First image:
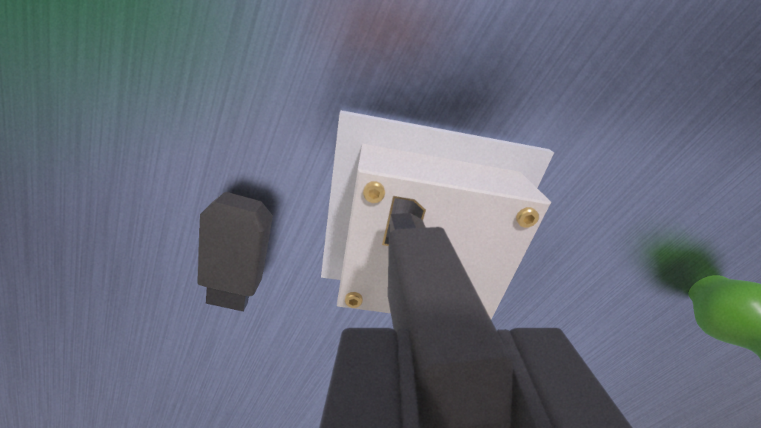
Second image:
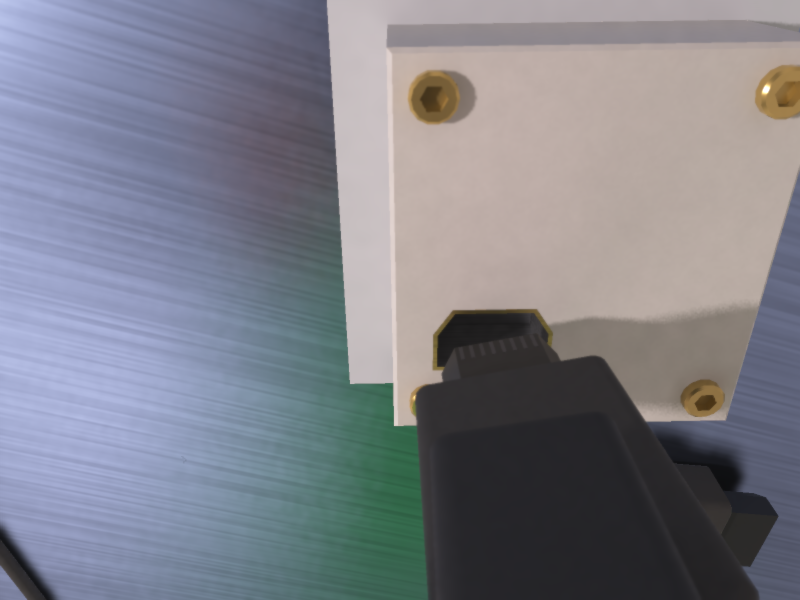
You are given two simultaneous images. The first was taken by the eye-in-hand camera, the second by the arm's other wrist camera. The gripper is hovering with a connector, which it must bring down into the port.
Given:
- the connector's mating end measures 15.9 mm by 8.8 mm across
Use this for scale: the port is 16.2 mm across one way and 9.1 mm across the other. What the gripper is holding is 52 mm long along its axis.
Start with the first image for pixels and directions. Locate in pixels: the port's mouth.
(404, 224)
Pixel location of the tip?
(405, 237)
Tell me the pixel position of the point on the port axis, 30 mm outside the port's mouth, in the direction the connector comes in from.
(413, 296)
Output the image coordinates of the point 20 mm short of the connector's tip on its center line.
(421, 288)
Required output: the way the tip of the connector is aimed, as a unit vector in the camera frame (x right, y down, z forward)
[-0.11, -0.51, 0.85]
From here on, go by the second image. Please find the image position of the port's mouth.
(492, 340)
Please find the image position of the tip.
(499, 368)
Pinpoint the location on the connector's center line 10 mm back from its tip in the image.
(512, 407)
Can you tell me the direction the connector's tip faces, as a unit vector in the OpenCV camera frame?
[-0.01, -0.38, 0.93]
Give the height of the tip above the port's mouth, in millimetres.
6.9 mm
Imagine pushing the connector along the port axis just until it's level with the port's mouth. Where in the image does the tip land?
(492, 340)
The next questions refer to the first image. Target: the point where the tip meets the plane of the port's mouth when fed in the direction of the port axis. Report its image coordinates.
(403, 224)
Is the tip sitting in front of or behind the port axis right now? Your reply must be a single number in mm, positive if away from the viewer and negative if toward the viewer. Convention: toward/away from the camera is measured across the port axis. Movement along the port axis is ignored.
0.0
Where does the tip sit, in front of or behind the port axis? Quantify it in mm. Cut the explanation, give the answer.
0.0 mm
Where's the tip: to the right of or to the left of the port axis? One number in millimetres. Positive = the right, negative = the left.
-0.1
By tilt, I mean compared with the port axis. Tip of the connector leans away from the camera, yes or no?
No
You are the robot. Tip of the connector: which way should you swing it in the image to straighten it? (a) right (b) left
a
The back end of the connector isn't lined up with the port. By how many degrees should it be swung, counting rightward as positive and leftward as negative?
-6°
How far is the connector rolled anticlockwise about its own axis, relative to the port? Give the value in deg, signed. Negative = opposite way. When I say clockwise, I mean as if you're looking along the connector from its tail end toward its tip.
10
